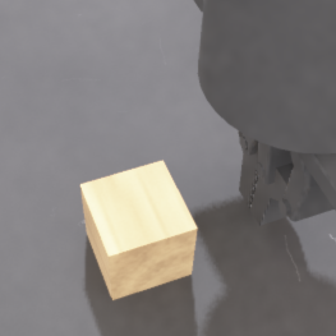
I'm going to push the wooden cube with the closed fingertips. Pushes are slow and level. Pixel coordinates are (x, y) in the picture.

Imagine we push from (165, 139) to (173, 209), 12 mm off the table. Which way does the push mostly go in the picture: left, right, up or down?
down

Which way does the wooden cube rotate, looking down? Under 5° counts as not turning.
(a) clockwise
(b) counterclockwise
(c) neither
a
